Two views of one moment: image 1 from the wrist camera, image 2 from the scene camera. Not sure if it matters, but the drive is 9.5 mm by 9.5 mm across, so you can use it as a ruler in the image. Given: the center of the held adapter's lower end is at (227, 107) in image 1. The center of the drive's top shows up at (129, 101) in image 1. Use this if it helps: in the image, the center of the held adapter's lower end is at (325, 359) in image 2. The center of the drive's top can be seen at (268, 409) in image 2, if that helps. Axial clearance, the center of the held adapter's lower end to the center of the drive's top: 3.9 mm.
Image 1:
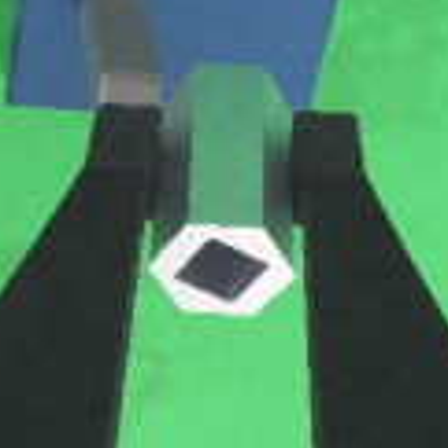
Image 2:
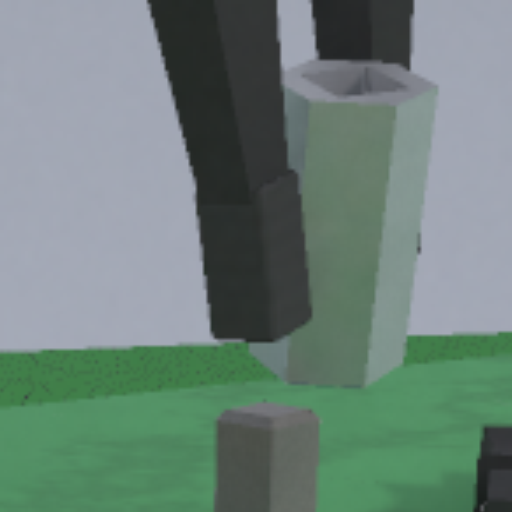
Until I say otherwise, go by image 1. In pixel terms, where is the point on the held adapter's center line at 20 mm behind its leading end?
(224, 198)
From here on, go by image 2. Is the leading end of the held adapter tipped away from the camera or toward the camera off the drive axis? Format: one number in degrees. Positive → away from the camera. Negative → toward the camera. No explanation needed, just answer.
13
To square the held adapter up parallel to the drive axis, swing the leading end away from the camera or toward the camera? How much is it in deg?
13° toward
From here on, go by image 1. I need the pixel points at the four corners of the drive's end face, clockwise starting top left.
(107, 77), (158, 82), (150, 125), (100, 121)
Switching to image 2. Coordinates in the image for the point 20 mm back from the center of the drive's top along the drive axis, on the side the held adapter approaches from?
(273, 238)
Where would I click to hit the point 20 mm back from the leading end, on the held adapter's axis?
(341, 202)
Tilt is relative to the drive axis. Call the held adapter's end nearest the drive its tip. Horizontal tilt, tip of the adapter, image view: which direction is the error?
Left
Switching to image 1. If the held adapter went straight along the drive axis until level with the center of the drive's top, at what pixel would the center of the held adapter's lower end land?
(223, 94)
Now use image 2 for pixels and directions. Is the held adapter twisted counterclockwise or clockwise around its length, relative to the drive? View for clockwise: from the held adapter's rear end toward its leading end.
Clockwise
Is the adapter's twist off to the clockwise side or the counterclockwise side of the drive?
clockwise
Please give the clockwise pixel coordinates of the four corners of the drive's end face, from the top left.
(223, 409), (264, 400), (313, 408), (272, 418)
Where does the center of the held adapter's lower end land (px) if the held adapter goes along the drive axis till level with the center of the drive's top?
(324, 390)
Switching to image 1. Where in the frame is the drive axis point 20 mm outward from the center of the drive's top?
(143, 173)
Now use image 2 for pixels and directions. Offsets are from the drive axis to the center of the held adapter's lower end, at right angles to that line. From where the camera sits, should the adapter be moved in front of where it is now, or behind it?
in front
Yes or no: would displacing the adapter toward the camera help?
Yes
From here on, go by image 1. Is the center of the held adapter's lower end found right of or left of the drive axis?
Right
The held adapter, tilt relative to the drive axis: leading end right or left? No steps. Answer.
Right
